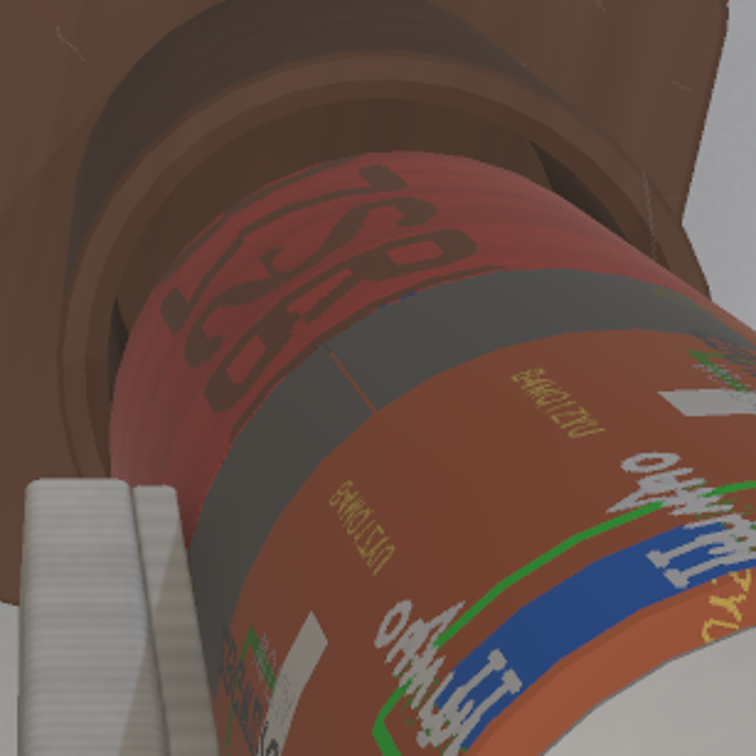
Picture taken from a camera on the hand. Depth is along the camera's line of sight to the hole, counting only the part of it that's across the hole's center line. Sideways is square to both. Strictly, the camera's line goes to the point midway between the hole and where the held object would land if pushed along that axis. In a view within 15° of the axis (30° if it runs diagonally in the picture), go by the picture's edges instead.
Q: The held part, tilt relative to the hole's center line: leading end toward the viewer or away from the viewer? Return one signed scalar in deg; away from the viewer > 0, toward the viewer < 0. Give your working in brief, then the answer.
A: Leading end at [398, 437]
30 mm back along its center line: [566, 658]
If it were straight, that would be at [479, 641]
The difference has a component of 46.2 px away from the viewer
At about 23.02 px/mm, that's 46.2 / 23.02 = 2.0 mm
Its tail end leans asin(2.0 / 30) = 4° that way, so its leading end points toward the viewer
=> -4
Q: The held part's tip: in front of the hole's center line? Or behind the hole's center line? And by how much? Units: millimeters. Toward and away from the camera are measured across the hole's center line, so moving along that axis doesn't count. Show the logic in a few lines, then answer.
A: Leading end at [398, 437], hole at [384, 376]
Gap along the axis ≈ 13.2 mm
Pushed straight in, it lands at [373, 374]
Its miss has a component of 6.1 px toward the viewer
Scale that way ≈ 16.1 px/mm
Offset = 6.1 / 16.1 = 0.4 mm
=> in front, 0.4 mm
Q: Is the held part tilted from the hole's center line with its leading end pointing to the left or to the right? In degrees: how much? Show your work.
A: Leading end at [398, 437]
30 mm back along its center line: [566, 658]
If it were straight, that would be at [479, 641]
The difference has a component of 74.7 px to the right
At about 23.08 px/mm, that's 74.7 / 23.08 = 3.2 mm
Its tail end leans asin(3.2 / 30) = 6° that way, so its leading end points to the left
=> left, 6°
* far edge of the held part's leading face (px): [502, 700]
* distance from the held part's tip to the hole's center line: 0.7 mm
